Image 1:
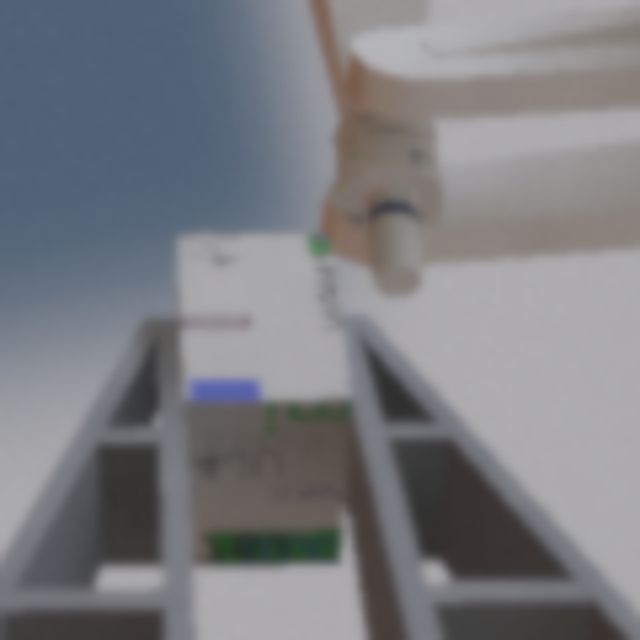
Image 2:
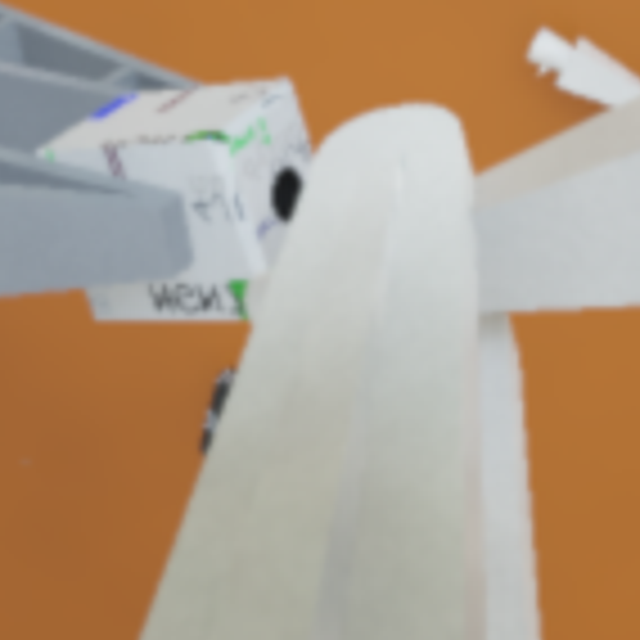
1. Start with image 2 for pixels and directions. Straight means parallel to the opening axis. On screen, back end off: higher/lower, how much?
Higher, 11°

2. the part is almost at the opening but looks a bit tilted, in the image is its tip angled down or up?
its tip is angled down.

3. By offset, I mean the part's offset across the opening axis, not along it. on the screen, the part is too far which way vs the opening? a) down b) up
a

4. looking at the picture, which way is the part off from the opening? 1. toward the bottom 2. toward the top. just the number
1

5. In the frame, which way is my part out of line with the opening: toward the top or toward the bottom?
bottom

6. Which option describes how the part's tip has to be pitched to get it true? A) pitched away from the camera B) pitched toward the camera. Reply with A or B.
B

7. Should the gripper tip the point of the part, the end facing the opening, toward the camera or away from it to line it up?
Toward the camera

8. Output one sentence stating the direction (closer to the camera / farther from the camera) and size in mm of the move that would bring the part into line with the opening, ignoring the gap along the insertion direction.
Move it 12.0 mm farther from the camera.

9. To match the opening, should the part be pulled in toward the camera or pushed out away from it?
Pushed out

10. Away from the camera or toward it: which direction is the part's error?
Toward the camera.
